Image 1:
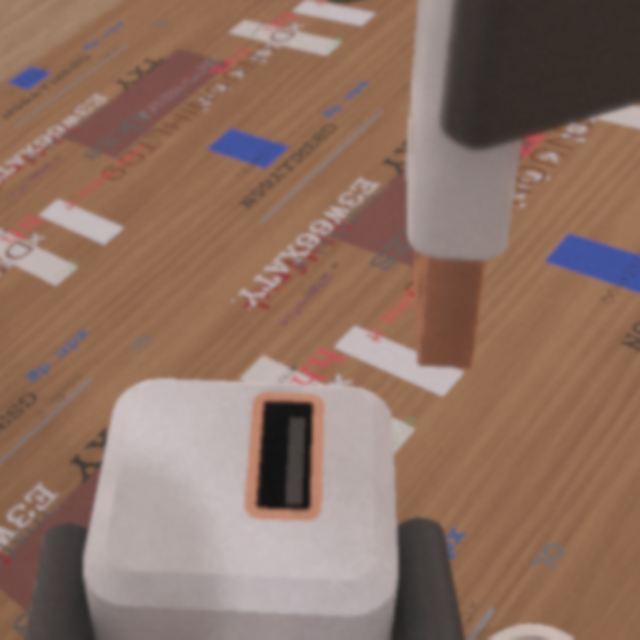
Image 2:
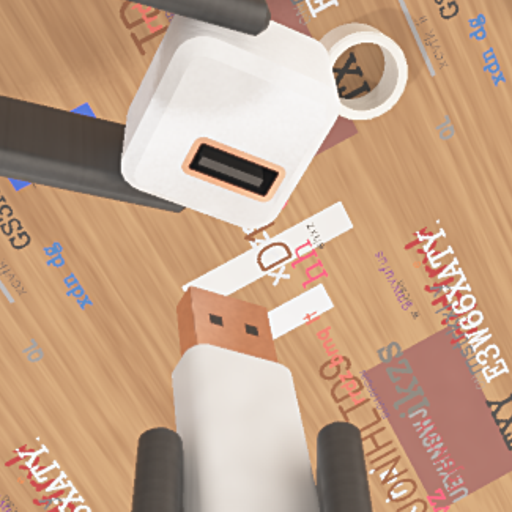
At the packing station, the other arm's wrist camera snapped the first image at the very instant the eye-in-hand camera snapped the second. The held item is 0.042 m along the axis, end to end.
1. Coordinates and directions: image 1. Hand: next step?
Tilt the held item's back end 6 deg to the near side, pivoting on its tip. Shift the held item 12.8 mm left and 4.7 mm to the near side. Then slide it straight in.
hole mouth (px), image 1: (285, 453)
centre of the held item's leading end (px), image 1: (441, 322)
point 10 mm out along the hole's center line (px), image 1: (286, 378)
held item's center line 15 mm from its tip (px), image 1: (456, 175)
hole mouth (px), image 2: (233, 170)
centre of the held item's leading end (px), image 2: (221, 306)
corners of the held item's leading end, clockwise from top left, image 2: (189, 283), (267, 306), (252, 328), (175, 306)
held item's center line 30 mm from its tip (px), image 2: (250, 493)
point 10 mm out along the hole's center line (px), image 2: (236, 211)
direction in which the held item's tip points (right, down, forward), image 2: [-0.14, -0.55, 0.82]
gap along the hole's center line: 13.5 mm
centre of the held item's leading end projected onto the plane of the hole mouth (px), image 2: (220, 245)
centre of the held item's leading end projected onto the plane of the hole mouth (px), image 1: (428, 424)

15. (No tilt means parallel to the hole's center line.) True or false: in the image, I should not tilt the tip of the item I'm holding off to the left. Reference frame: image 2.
True
